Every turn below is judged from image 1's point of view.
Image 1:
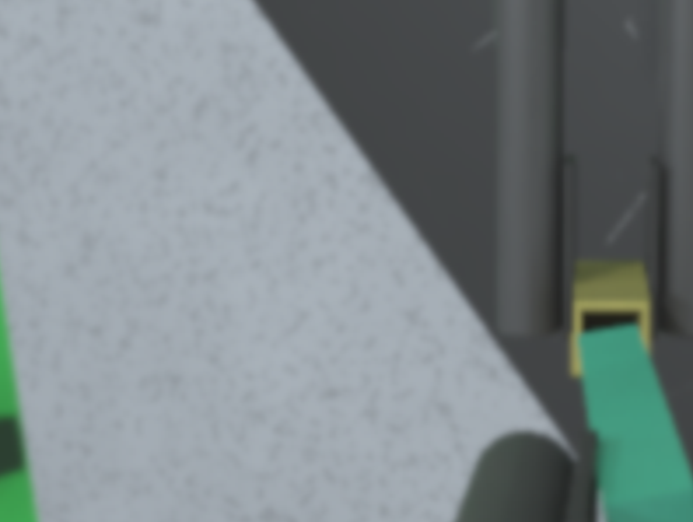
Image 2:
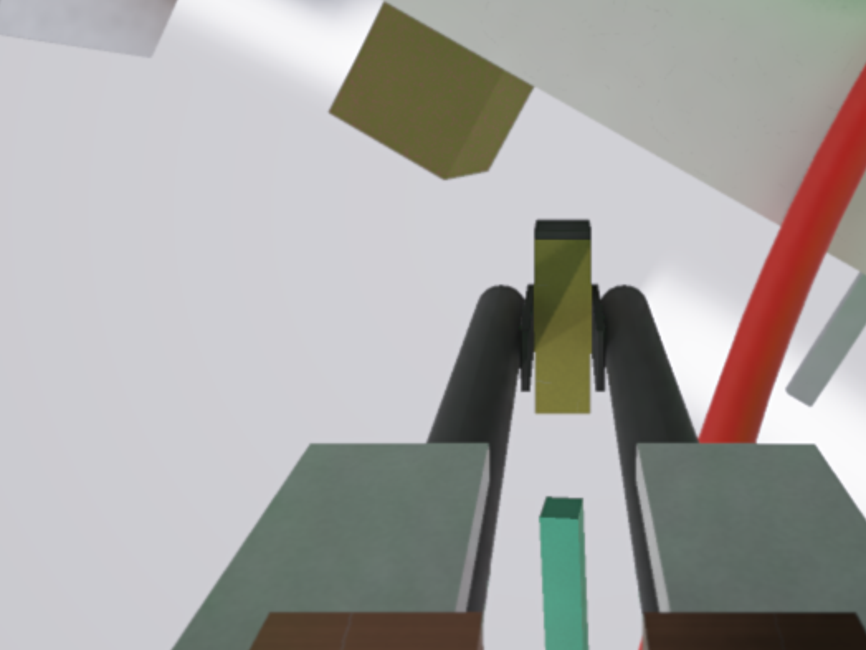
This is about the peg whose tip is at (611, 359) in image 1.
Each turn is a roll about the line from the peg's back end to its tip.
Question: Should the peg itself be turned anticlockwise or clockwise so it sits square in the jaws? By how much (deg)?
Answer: Clockwise, 9.4°
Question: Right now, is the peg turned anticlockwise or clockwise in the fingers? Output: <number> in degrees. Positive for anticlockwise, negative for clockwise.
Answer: 9.4
